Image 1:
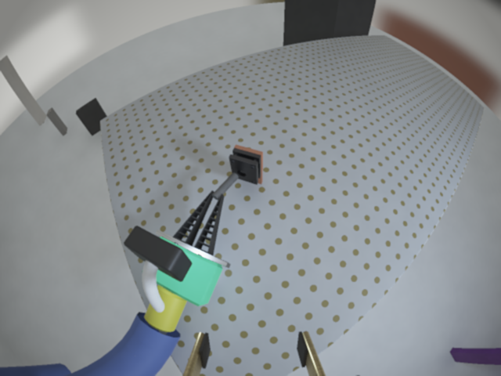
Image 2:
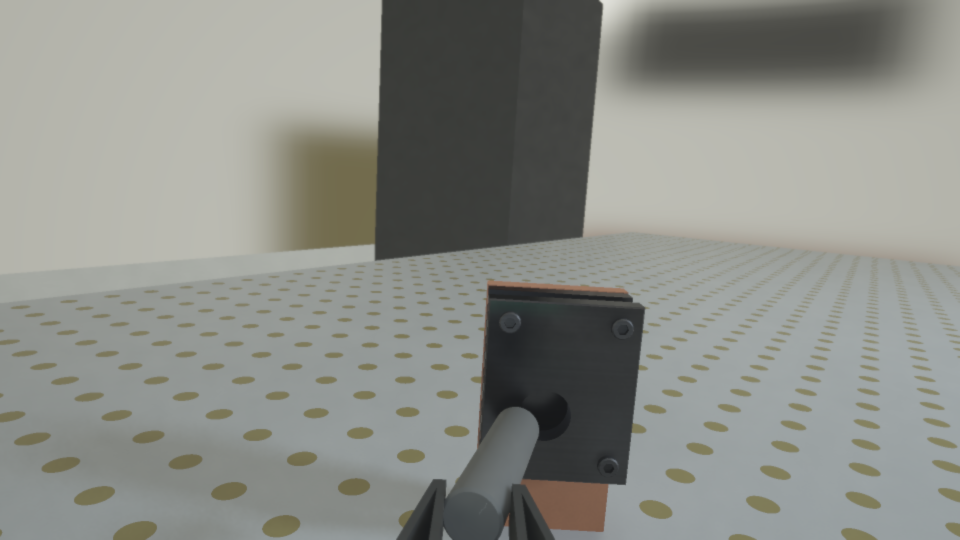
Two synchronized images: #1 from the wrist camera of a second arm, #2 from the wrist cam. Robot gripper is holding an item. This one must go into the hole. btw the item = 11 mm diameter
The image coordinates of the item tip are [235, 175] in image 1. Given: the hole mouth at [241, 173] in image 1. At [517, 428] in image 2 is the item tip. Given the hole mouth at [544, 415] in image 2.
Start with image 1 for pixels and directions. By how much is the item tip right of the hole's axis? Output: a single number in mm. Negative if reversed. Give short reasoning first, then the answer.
Tip at [235, 175], hole at [241, 173]
Gap along the axis ≈ 4.7 mm
Pushed straight in, it lands at [236, 172]
Its miss has a component of 4.4 px left
Scale that way ≈ 0.71 px/mm
Offset = 4.4 / 0.71 = 6.2 mm
Final answer: -6.2
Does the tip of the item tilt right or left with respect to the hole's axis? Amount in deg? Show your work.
Tip at [235, 175]
30 mm back along its center line: [221, 189]
If it were straight, that would be at [226, 192]
The difference has a component of 5.5 px left
At about 0.74 px/mm, that's 5.5 / 0.74 = 7.4 mm
Its rear end leans asin(7.4 / 30) = 14° that way, so its tip points right
Final answer: right, 14 deg
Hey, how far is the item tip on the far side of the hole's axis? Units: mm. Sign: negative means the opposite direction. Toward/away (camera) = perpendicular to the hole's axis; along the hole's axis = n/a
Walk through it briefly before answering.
Image 1: tip at [235, 175], hole at [241, 173]
Image 2: tip at [517, 428], hole at [544, 415]
Let g be the gap along the axis, d the offset away from image 1's camera, and s the offset to the right in image 1
s ≈ -6.2 mm
In image 1 it looks 5.9 mm out along the axis: 0.87 g + 0.49 d + 0.01 s = 5.9
In image 2 it looks -7.3 mm across the axis (right is positive): -0.61 d + 0.79 s = -7.3
Solving: g = 4.6 mm, d = 3.9 mm
Final answer: +3.9
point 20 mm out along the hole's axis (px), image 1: [235, 185]
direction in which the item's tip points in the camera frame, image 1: [0.58, -0.68, 0.45]
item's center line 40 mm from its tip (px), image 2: [477, 507]
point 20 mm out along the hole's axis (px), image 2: [554, 454]
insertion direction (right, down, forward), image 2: [0.01, -0.16, 0.99]
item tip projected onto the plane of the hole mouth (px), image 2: [516, 419]
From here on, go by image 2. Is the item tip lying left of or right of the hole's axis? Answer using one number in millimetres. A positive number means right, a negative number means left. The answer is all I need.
-7.3
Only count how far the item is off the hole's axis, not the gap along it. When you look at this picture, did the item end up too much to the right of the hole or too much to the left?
left
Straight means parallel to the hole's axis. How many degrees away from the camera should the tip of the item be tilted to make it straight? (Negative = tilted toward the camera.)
-8°
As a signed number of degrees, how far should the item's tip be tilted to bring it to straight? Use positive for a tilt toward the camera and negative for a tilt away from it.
+8°
